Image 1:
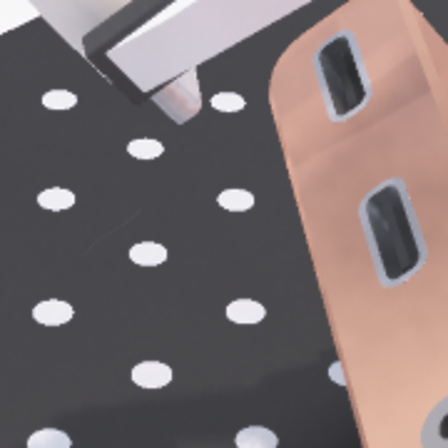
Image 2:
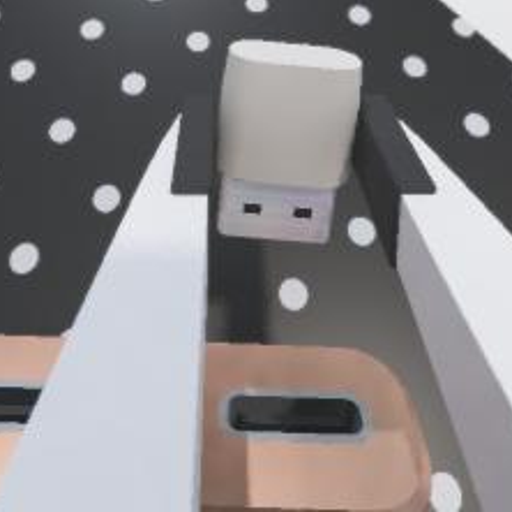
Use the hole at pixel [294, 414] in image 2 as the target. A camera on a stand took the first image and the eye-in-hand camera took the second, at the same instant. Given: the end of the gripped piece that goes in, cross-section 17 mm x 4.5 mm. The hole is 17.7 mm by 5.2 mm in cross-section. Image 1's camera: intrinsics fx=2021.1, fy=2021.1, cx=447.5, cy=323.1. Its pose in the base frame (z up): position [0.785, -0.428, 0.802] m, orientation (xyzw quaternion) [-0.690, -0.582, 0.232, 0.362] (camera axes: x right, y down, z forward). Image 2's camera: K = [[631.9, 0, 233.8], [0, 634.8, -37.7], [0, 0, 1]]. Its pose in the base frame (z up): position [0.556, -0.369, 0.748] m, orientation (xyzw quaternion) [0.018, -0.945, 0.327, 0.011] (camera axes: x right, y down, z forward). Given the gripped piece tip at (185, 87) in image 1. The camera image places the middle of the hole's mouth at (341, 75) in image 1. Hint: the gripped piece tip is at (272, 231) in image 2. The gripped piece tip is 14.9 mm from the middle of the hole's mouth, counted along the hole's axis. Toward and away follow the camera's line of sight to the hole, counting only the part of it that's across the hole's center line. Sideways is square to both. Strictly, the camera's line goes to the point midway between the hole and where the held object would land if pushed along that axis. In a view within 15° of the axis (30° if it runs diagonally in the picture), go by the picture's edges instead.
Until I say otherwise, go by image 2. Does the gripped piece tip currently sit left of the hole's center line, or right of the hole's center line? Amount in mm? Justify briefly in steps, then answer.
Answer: Tip at (272, 231), hole at (294, 414)
Gap along the axis ≈ 14.9 mm
Pushed straight in, it lands at (267, 315)
Its miss has a component of 33.3 px left
Scale that way ≈ 7.01 px/mm
Offset = 33.3 / 7.01 = 4.8 mm
So: Left, 4.8 mm
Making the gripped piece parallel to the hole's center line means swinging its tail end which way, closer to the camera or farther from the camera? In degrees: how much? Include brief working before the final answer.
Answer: Tip at (272, 231)
20 mm back along its center line: (288, 107)
If it were straight, that would be at (279, 108)
The difference has a component of 2.1 px farther from the camera
At about 2.94 px/mm, that's 2.1 / 2.94 = 0.7 mm
Its tail end leans asin(0.7 / 20) = 2° that way, so its tip points closer to the camera
So: Closer, 2°
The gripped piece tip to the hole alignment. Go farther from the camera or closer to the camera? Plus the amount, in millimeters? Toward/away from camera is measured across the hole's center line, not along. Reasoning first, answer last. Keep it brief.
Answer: Image 2: tip at (272, 231), hole at (294, 414)
Image 1: tip at (185, 87), hole at (341, 75)
Let g be the gap along the axis, d the offset away from image 2's camera, and s the offset to the right in image 2
s ≈ -4.8 mm
In image 2 it looks 22.1 mm out along the axis: 0.68 g + 0.73 d + 0.03 s = 22.1
In image 1 it looks -17.2 mm across the axis (right is positive): -0.93 d + 0.36 s = -17.2
Solving: g = 14.9 mm, d = 16.6 mm
So: Closer, 16.6 mm
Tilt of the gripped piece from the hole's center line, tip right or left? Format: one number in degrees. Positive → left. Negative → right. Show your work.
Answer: Tip at (272, 231)
20 mm back along its center line: (288, 107)
If it were straight, that would be at (279, 108)
The difference has a component of 8.4 px right
At about 6.87 px/mm, that's 8.4 / 6.87 = 1.2 mm
Its tail end leans asin(1.2 / 20) = 3° that way, so its tip points left
So: 3
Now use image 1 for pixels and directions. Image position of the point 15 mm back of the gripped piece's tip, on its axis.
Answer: (112, 16)
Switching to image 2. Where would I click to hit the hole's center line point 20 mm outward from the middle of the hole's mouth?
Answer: (304, 280)
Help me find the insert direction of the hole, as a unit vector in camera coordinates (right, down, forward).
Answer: [-0.04, 0.98, 0.21]
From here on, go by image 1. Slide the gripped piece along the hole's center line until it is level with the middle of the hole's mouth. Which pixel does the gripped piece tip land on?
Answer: (250, 152)
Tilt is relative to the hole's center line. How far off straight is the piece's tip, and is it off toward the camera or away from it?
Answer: 4°, toward the camera
